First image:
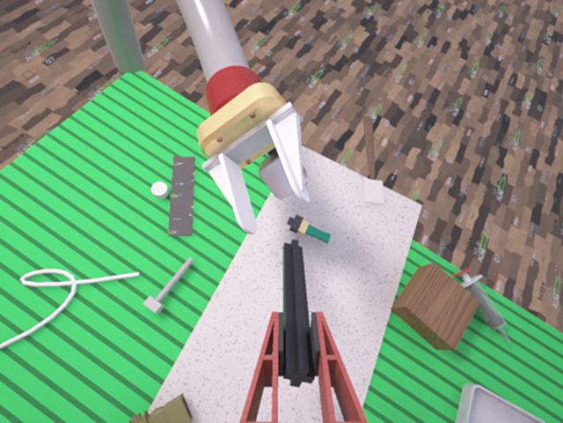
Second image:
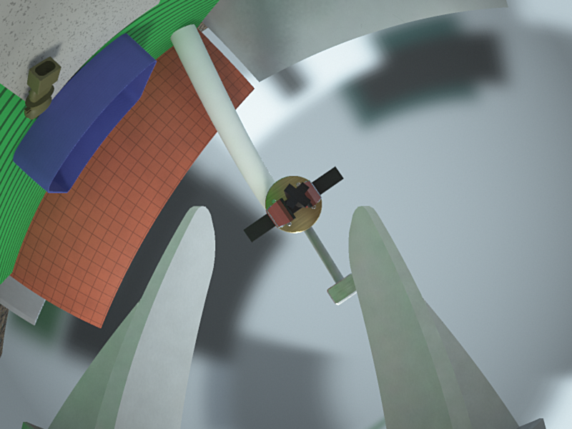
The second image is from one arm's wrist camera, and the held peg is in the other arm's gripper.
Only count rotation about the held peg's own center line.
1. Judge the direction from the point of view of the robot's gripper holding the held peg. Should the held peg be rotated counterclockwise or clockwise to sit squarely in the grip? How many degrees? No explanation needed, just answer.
17° counterclockwise
